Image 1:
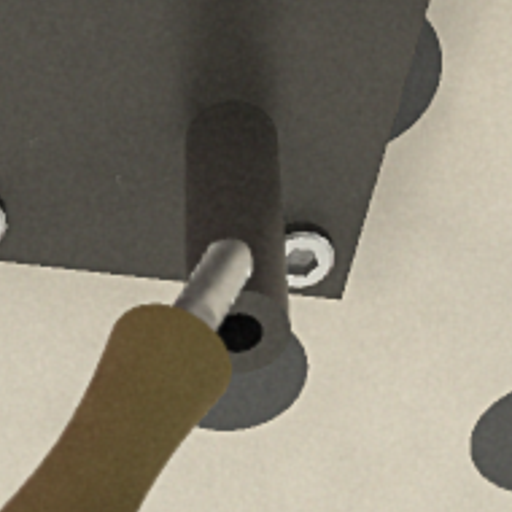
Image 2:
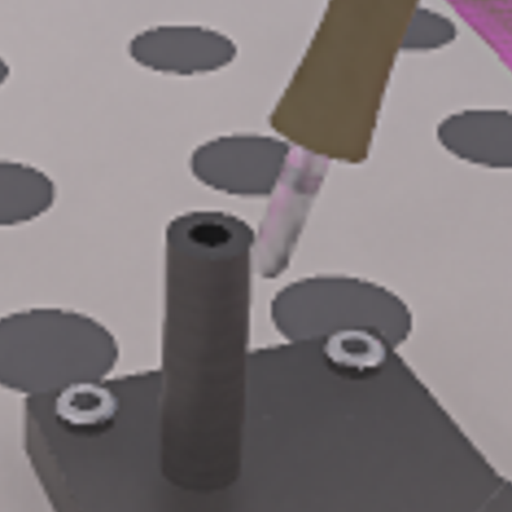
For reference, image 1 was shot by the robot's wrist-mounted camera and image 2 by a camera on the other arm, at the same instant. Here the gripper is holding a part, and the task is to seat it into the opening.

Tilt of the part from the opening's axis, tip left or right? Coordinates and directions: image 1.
Right
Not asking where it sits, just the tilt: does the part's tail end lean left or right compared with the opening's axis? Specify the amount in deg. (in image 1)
21 deg left
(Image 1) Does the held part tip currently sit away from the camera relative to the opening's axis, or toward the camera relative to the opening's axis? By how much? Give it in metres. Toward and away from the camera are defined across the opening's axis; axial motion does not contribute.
0.009 m toward
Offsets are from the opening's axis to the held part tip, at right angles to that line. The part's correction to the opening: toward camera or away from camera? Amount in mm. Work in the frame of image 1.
Away from camera, 9 mm.
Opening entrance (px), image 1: (237, 333)
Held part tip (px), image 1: (234, 252)
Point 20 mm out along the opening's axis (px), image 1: (243, 502)
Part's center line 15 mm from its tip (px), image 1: (164, 365)
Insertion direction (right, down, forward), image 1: [0.08, -0.73, 0.67]
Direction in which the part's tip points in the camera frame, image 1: [0.43, -0.67, 0.60]
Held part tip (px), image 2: (262, 272)
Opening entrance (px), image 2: (209, 234)
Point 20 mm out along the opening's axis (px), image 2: (217, 50)
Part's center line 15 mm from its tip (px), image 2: (321, 128)
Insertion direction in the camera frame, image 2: [0.03, 0.89, 0.46]
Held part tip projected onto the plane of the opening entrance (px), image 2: (262, 277)
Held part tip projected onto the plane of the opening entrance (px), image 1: (234, 247)
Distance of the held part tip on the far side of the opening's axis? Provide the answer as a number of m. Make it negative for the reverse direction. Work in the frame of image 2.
-0.007
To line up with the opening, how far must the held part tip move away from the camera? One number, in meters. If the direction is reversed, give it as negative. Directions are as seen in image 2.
0.007
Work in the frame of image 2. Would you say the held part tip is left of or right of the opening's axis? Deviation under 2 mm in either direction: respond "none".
Right
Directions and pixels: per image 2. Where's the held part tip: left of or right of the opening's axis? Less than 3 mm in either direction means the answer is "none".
Right
